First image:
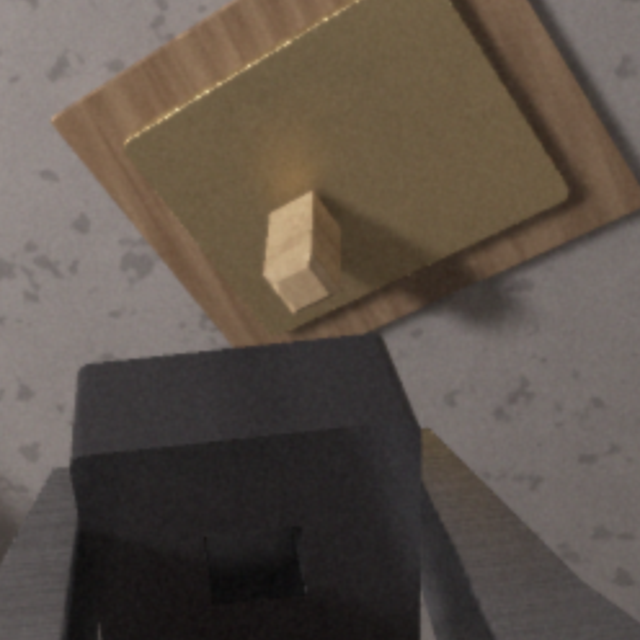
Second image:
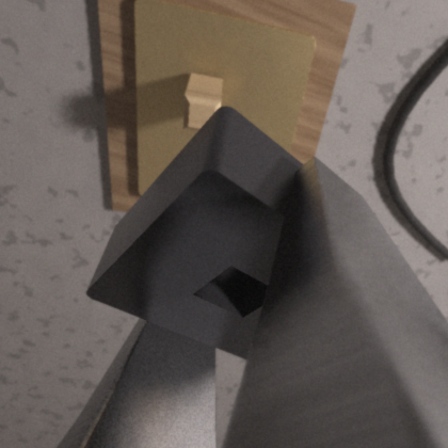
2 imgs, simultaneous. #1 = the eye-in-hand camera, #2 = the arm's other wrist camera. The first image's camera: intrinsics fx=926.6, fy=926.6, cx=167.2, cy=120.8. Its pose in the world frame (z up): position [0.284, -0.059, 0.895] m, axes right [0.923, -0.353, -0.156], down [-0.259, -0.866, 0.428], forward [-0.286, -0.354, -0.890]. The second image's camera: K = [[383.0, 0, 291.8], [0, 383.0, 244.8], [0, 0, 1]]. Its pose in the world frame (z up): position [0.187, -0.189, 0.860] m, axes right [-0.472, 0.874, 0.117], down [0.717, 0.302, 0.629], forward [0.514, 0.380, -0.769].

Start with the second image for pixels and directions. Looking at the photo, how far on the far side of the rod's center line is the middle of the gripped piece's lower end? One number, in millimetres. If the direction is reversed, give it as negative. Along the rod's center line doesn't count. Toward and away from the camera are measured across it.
+1
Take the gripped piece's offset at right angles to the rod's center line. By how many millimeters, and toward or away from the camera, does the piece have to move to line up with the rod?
1 mm toward the camera.
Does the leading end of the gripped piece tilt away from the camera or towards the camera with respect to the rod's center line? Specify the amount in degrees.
Towards, 10°
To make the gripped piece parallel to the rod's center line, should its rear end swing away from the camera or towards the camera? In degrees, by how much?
Towards, 10°
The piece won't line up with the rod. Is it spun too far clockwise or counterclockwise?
It's spun 30° too far clockwise.
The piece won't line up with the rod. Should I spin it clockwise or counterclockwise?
Spin it 30° counterclockwise.
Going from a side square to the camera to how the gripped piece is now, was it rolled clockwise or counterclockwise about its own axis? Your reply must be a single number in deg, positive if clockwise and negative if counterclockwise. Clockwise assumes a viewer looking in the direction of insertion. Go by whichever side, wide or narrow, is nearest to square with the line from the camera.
+34
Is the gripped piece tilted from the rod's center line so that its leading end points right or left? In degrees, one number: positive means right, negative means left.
+5
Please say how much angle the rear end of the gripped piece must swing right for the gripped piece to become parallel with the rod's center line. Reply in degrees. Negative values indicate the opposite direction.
+5
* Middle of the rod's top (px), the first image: (302, 288)
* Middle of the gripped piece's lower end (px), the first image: (240, 465)
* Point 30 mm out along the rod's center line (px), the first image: (298, 376)
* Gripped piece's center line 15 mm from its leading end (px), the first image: (252, 541)
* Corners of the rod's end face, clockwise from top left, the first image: (275, 282), (308, 266), (329, 294), (296, 310)
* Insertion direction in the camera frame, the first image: [0.16, -0.43, 0.89]
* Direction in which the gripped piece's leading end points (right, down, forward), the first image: [-0.04, -0.40, 0.92]
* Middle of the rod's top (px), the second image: (201, 117)
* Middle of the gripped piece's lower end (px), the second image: (245, 228)
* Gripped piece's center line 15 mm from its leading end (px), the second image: (239, 277)
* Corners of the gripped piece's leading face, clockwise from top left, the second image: (224, 99), (381, 226), (257, 303), (111, 230)
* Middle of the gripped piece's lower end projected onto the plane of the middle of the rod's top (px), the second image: (241, 124)
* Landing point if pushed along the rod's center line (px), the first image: (266, 241)
